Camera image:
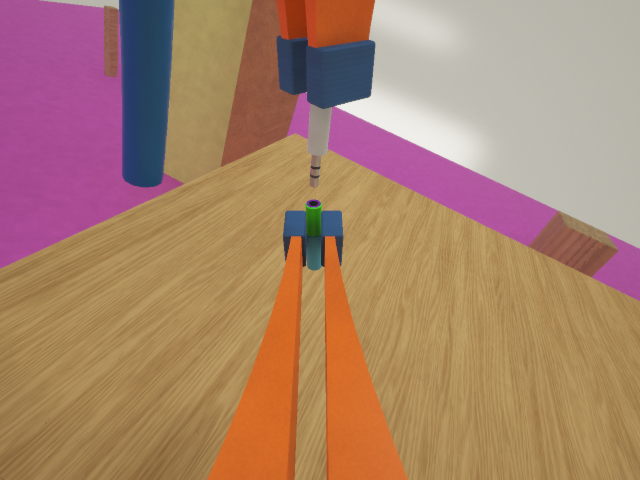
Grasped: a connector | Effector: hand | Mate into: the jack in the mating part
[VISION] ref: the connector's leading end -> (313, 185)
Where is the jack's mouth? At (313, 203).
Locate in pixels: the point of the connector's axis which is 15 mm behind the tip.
(317, 148)

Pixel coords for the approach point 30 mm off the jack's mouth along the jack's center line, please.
(312, 135)

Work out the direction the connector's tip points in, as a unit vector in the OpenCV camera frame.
[-0.09, 0.78, 0.62]

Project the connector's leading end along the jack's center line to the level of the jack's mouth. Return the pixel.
(314, 217)

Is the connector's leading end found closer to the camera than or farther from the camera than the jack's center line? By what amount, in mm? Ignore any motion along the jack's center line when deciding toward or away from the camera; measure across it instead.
10 mm closer

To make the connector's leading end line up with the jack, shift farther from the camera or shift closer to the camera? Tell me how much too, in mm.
10 mm farther

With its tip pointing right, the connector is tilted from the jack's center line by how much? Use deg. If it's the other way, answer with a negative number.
-5
